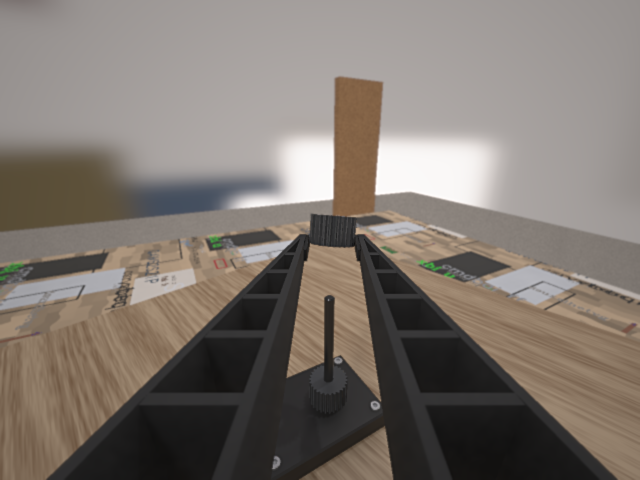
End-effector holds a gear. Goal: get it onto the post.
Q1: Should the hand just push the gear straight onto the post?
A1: No. Tilt the gear's top 4° left and 15° closer to the camera, pivoting on its bottom. Move the gear 0.6 mm left and 2.3 mm closer to the camera. Then slide it straight on.

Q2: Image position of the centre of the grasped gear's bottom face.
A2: (331, 244)

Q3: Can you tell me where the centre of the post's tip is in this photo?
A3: (329, 296)

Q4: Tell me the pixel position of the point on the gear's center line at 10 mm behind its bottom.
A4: (333, 222)

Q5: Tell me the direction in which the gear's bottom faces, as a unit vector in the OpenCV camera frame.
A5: [-0.08, 0.99, 0.11]

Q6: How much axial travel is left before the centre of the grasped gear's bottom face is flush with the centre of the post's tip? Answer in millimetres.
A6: 26.1 mm

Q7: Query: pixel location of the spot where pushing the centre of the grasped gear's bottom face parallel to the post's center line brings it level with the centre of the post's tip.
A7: (330, 294)

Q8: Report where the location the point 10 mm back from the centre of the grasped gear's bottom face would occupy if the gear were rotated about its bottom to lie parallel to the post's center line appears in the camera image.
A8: (331, 223)
